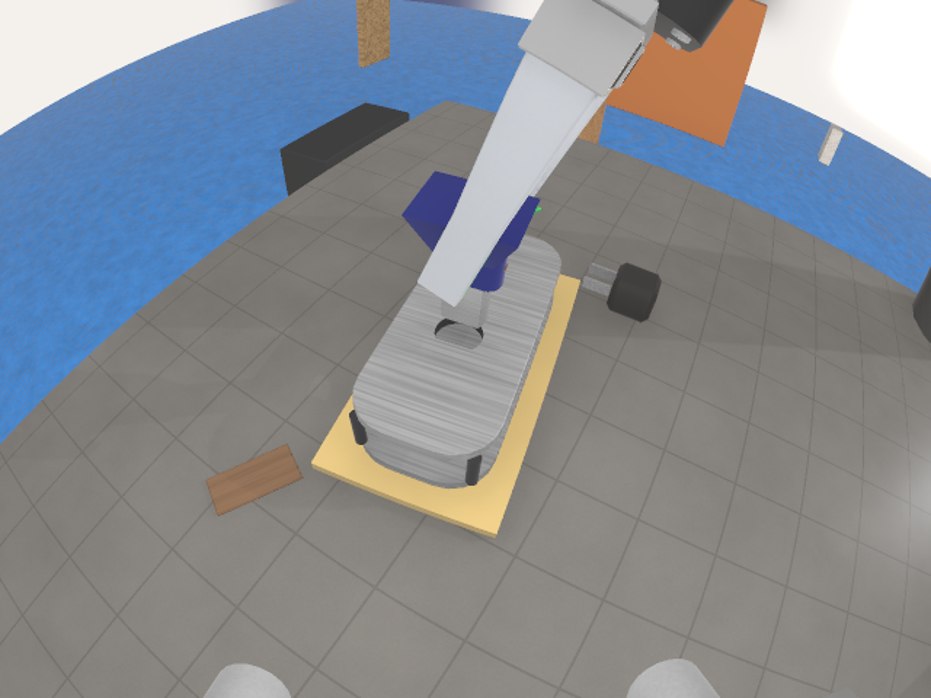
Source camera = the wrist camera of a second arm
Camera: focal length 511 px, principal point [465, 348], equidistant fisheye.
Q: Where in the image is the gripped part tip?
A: [464, 313]
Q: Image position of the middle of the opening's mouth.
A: [459, 333]
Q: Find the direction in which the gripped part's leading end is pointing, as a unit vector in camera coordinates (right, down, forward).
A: [-0.05, 0.58, 0.81]
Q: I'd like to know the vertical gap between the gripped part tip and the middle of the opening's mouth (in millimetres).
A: 11.6 mm
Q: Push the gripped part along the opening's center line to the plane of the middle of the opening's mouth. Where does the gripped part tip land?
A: [463, 334]
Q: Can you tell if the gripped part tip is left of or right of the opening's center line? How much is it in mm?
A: Right, 1.7 mm
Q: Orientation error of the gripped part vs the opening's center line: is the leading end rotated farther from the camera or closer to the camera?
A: Farther
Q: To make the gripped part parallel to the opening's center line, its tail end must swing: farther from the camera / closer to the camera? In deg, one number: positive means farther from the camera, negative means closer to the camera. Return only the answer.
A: 5
